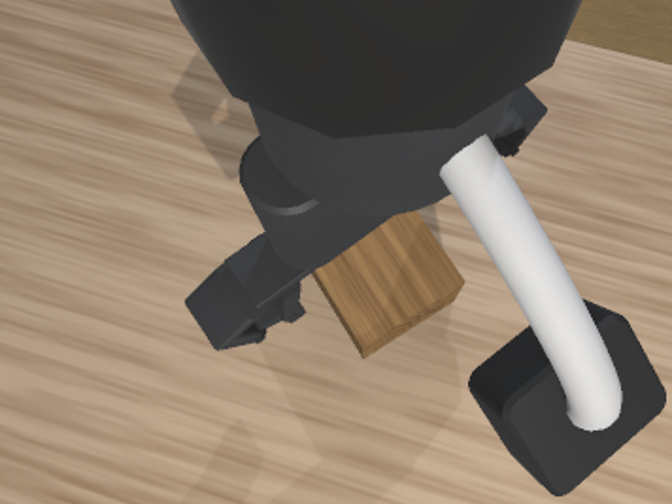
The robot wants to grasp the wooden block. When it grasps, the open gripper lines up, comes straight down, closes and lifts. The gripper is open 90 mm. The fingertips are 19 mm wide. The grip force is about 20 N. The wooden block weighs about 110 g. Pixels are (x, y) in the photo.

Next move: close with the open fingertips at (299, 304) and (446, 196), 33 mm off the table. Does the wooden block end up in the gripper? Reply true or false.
true
